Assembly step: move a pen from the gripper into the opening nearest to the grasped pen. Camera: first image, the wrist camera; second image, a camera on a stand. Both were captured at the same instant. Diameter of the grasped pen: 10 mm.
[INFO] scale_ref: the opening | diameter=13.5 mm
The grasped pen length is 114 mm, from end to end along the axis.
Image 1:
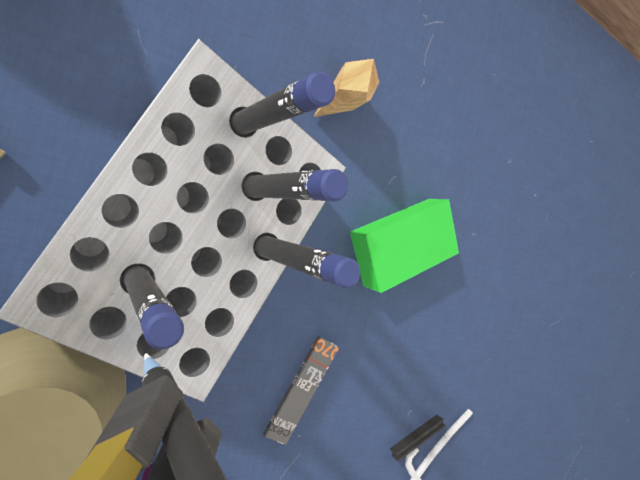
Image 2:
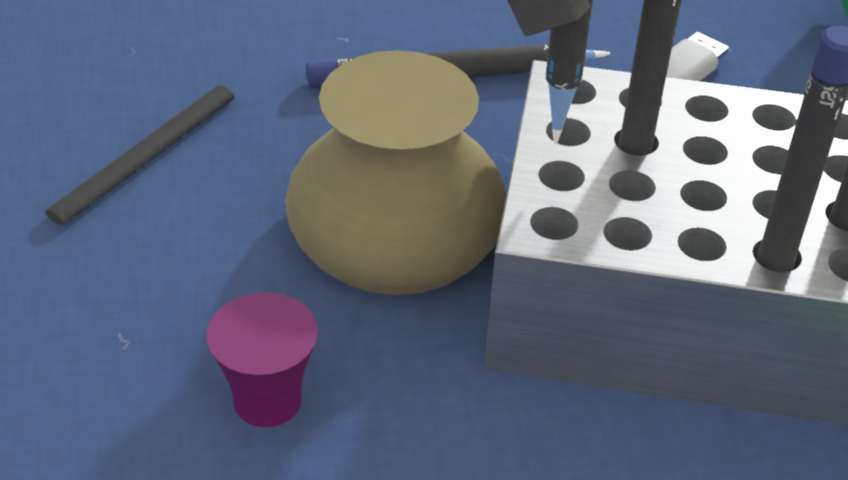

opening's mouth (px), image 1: [153, 343]
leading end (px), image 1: [146, 354]
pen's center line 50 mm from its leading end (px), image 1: [173, 416]
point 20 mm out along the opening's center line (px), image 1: [160, 360]
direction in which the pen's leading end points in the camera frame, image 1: [-0.52, -0.14, 0.85]
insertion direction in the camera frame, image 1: [-0.48, -0.11, 0.87]
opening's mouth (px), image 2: [561, 175]
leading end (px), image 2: [555, 142]
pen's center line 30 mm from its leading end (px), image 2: [565, 60]
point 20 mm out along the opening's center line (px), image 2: [569, 121]
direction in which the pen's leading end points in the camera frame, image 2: [-0.02, 0.68, 0.73]
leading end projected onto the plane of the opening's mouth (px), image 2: [552, 167]
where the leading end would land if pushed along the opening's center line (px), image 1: [143, 347]
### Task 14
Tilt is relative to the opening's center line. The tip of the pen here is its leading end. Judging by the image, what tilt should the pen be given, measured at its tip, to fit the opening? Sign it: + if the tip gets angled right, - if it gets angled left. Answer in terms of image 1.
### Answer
2°
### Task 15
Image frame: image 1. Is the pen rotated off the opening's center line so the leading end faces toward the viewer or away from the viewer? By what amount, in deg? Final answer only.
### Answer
toward, 2°
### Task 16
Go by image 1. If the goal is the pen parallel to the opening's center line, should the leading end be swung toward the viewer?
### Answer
no
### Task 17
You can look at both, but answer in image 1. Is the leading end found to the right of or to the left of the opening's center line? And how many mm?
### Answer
left, 4.2 mm
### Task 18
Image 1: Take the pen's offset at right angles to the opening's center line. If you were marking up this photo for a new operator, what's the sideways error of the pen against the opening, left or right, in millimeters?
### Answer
Left, 4.2 mm
